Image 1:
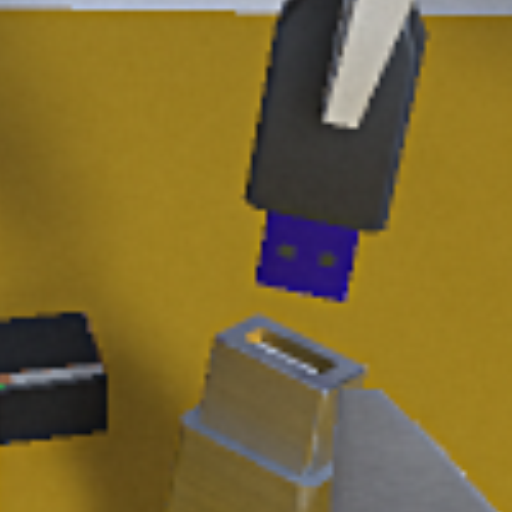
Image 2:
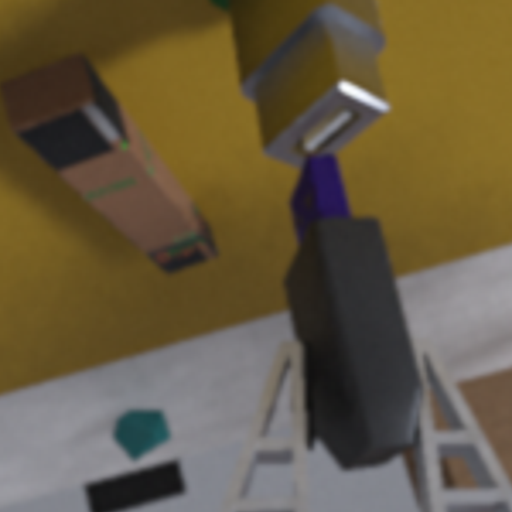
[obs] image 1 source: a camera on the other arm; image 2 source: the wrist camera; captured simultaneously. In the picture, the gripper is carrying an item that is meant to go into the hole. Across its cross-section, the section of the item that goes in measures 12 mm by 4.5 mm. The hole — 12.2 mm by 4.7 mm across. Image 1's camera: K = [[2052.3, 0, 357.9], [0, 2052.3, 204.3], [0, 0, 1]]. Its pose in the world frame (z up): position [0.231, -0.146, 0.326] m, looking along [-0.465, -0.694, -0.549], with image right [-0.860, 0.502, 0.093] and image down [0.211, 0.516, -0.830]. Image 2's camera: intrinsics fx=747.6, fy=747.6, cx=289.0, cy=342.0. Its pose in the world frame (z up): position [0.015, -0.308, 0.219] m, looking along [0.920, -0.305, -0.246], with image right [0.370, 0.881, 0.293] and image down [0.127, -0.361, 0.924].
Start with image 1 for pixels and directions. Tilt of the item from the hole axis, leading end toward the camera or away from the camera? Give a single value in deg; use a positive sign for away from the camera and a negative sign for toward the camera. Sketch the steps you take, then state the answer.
If it were straight, the item would be seen about 64° from end-on
It's seen about 62° from end-on
Its rear end leans 64 - 62 = 2° toward the camera, so its leading end points away from the camera
=> 2

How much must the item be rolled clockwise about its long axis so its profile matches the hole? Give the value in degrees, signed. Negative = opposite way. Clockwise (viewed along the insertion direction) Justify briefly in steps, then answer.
Across its leading end, its midline runs from [256, 276] to [346, 295]
Matched to the hole, that would run from [264, 268] to [339, 304]
So it's rolled about 27° counterclockwise
=> 27

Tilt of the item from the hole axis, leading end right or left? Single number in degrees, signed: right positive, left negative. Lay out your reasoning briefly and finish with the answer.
Leading end at [301, 286]
20 mm back along its center line: [328, 149]
If it were straight, that would be at [332, 146]
The difference has a component of 2.9 px left
At about 7.93 px/mm, that's 2.9 / 7.93 = 0.4 mm
Its rear end leans asin(0.4 / 20) = 1° that way, so its leading end points right
=> 1

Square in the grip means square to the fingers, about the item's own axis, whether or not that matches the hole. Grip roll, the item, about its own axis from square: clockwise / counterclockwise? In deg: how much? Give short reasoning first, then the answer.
Across its leading end, its midline runs from [256, 276] to [346, 295]
Square in the fingers, that would run from [256, 281] to [346, 290]
So it's rolled about 13° clockwise
=> clockwise, 13°

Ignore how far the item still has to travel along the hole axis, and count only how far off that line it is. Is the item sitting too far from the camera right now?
Yes

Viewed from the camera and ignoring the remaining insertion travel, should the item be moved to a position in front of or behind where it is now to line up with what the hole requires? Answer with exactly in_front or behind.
in_front
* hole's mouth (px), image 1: [290, 350]
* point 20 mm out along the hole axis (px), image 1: [321, 213]
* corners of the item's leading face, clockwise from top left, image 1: [258, 268], [348, 287], [344, 303], [253, 284]
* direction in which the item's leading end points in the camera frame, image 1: [-0.18, 0.88, 0.44]
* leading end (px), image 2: [311, 178]
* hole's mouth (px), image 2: [324, 133]
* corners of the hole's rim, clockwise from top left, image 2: [287, 150], [340, 104], [363, 115], [310, 160]
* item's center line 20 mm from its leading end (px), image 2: [339, 299]
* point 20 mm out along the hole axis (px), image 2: [347, 247]
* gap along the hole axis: 7.9 mm
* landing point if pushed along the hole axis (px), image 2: [303, 135]
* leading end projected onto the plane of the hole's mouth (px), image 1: [289, 339]
